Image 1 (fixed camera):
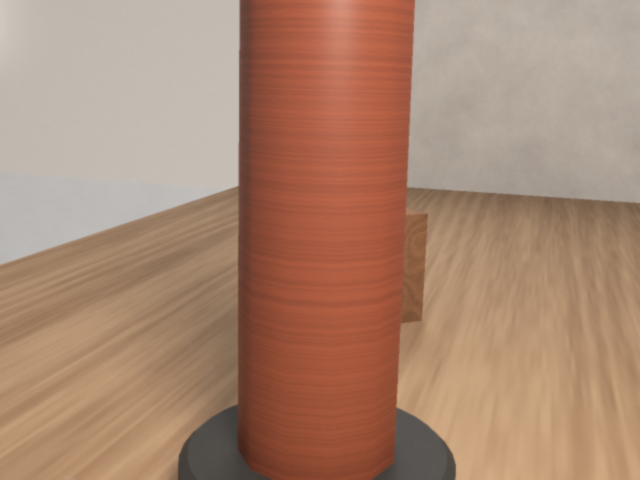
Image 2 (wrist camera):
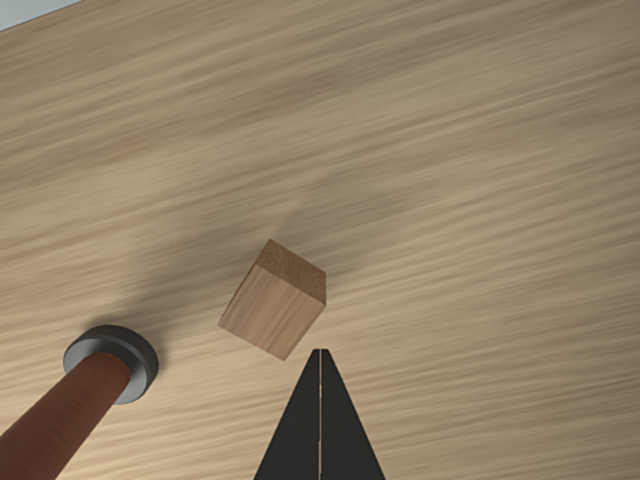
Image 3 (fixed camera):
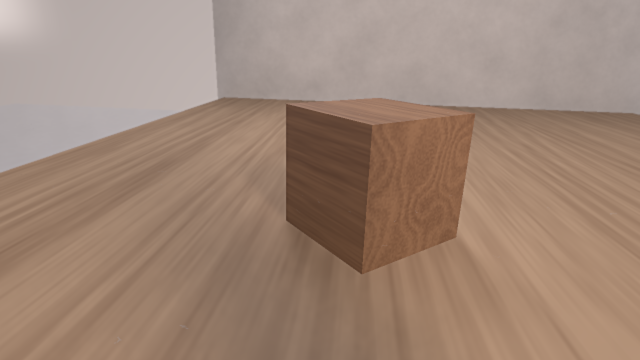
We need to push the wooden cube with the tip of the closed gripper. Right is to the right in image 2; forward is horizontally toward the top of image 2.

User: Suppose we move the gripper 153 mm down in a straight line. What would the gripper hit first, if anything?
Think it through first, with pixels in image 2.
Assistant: Path of the gripper's tip: (320, 353) to (321, 233)
Height above the table: 182 mm to 29 mm
Nothing is in the way.
Answer: Nothing
